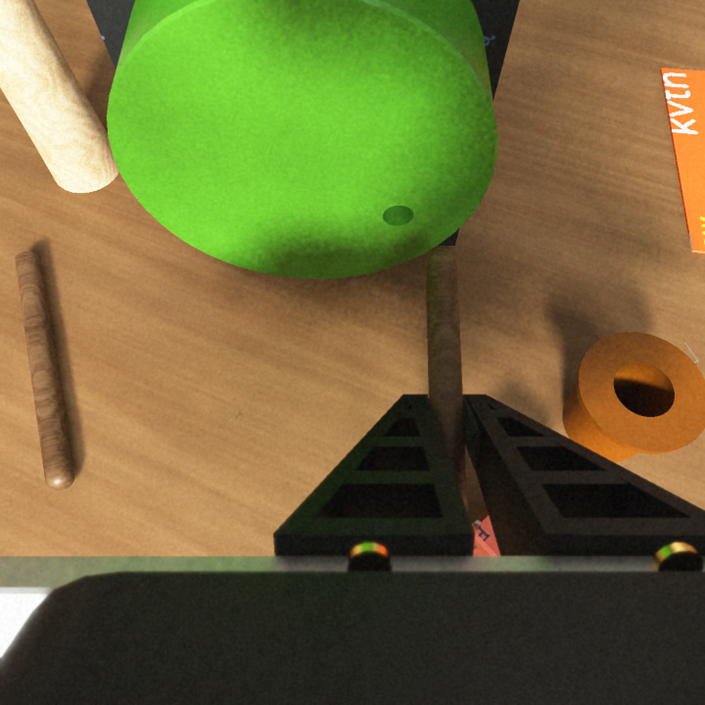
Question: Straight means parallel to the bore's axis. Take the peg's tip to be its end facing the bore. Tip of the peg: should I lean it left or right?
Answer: Left.

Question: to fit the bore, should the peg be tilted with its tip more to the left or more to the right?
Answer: left

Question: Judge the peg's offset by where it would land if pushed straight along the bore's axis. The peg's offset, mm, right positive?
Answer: 9.1 mm

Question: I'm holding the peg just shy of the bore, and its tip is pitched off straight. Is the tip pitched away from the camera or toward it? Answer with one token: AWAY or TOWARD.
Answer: TOWARD

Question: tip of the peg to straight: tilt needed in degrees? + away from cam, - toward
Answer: +7°

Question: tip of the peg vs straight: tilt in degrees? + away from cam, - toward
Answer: -7°
